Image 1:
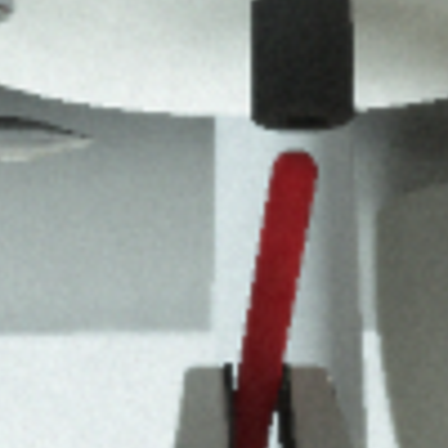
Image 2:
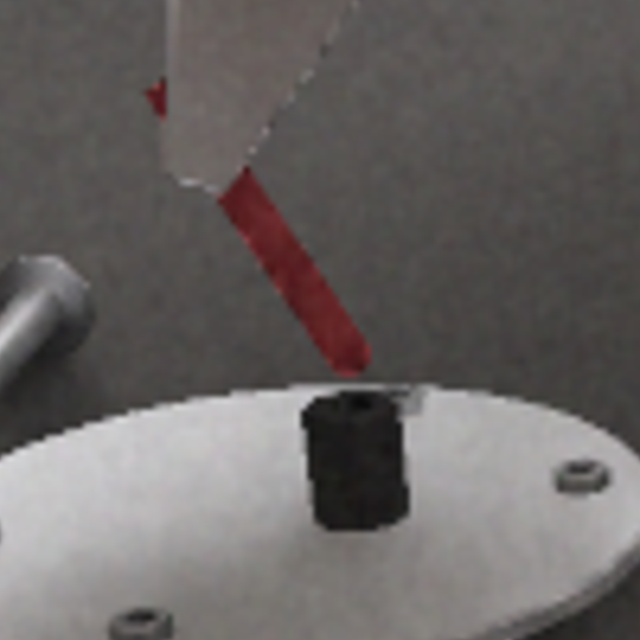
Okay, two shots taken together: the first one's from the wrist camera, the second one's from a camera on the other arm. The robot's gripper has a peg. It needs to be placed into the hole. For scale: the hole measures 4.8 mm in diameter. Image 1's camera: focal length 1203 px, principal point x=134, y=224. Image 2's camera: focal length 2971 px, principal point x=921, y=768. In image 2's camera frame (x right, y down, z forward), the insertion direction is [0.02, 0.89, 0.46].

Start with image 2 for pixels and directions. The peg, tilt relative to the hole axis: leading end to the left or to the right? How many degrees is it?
right, 28 degrees

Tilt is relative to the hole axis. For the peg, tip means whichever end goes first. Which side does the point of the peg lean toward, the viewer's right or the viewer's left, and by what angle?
The viewer's right, 28°

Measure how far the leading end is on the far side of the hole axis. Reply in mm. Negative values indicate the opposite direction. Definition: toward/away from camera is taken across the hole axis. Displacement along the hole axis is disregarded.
1

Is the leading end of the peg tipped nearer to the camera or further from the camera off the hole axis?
nearer

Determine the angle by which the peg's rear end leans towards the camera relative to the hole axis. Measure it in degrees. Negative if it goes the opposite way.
-11
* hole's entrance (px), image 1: x=303, y=121
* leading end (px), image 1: x=298, y=150
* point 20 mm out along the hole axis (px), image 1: x=307, y=330
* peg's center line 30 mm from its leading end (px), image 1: x=249, y=426
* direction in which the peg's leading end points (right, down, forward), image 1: [0.12, -0.93, -0.35]
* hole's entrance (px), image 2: x=349, y=405
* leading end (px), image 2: x=361, y=372
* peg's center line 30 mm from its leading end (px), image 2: x=185, y=114
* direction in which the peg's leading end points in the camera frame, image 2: [0.51, 0.80, 0.32]
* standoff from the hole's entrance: 3 mm
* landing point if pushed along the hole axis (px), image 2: x=364, y=402
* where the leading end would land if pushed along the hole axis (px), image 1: x=297, y=118

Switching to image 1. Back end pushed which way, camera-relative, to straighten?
Toward the camera.

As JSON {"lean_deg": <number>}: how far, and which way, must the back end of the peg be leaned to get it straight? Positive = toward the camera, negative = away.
{"lean_deg": 28}
